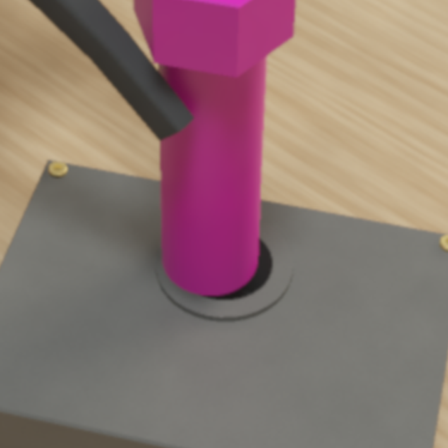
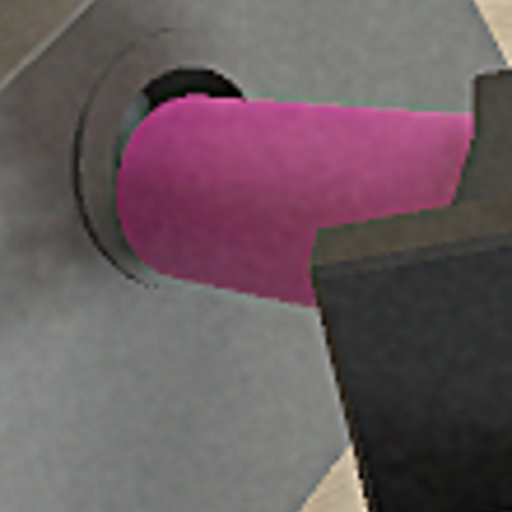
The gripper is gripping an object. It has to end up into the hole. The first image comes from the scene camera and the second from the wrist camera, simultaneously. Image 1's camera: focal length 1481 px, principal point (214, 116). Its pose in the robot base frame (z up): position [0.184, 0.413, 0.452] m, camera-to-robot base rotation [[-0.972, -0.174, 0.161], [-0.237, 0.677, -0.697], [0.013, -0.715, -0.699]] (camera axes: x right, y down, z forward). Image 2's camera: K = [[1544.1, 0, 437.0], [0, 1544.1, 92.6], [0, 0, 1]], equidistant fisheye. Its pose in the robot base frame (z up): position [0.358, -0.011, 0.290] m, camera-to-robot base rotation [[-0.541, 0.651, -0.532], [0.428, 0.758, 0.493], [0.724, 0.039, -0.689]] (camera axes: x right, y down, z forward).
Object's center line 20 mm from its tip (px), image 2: (269, 199)
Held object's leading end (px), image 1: (209, 258)
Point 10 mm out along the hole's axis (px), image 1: (224, 242)
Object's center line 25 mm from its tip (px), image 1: (210, 206)
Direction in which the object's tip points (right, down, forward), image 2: [-0.72, -0.04, 0.69]
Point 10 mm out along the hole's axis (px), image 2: (226, 164)

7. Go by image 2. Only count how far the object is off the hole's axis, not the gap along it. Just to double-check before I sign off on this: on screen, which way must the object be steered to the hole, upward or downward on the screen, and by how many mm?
Upward, 4.7 mm
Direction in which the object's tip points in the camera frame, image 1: [-0.01, 0.71, 0.70]
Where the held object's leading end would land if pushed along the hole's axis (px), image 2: (180, 186)
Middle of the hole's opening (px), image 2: (190, 159)
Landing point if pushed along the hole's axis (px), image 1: (209, 264)

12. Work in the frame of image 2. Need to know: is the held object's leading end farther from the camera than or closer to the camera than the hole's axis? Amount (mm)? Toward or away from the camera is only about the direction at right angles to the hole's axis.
1.3 mm closer

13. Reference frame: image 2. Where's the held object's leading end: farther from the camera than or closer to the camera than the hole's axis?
Closer
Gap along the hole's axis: 3.3 mm
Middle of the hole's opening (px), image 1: (224, 262)
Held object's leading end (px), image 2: (192, 188)
